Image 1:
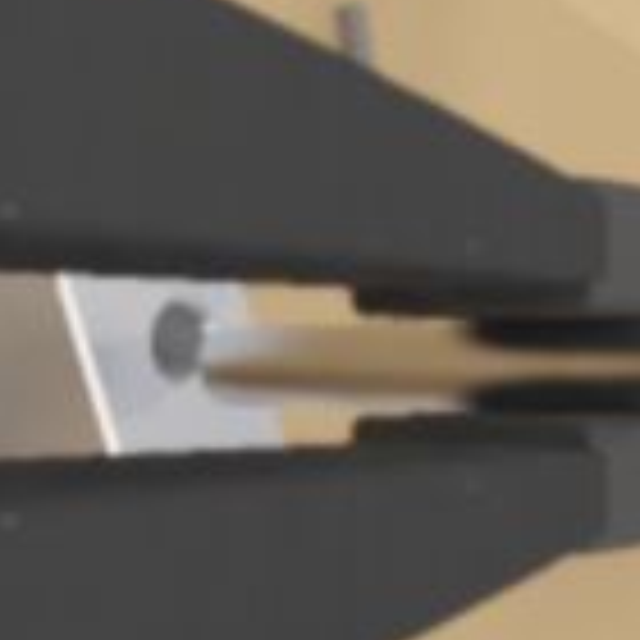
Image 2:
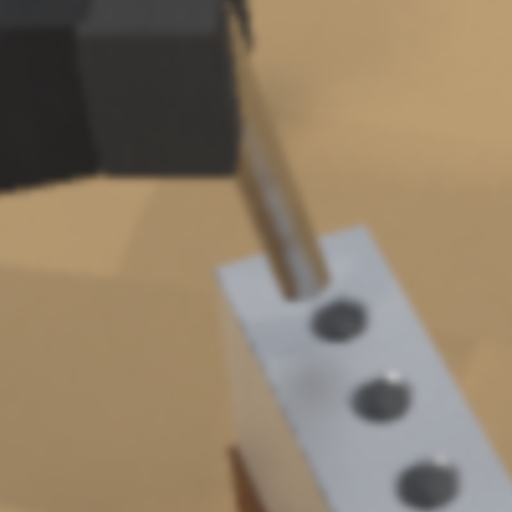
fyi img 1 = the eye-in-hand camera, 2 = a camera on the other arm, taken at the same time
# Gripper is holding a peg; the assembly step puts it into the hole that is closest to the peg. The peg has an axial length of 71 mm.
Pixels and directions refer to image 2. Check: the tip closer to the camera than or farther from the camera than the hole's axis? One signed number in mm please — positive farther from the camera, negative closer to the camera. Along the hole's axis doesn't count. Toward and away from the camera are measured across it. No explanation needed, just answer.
-2
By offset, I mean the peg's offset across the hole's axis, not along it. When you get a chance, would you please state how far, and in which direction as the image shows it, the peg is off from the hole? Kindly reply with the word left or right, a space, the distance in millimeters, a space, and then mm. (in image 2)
left 4 mm
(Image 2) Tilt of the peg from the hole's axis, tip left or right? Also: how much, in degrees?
12 degrees right
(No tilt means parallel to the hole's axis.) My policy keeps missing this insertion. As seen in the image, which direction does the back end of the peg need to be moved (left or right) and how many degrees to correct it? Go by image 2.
Right, 12 degrees
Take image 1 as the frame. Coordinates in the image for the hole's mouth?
(183, 341)
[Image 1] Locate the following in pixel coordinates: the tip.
(230, 366)
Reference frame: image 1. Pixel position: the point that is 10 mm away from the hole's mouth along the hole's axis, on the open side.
(271, 340)
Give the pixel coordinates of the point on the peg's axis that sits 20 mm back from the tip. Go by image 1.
(388, 365)
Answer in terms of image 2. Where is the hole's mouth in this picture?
(338, 318)
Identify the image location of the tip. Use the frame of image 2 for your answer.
(304, 283)
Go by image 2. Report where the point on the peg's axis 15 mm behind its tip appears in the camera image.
(269, 193)
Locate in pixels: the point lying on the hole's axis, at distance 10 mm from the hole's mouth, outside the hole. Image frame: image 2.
(334, 261)
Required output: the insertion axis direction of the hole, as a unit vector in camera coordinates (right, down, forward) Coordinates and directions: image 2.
[-0.02, 0.70, 0.71]
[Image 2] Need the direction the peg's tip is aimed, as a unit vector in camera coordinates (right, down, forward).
[0.19, 0.68, 0.70]
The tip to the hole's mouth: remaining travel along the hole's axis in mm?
8 mm
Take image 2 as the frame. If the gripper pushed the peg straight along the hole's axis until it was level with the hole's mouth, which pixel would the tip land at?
(309, 331)
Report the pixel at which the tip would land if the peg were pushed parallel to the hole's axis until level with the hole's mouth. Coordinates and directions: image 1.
(155, 366)
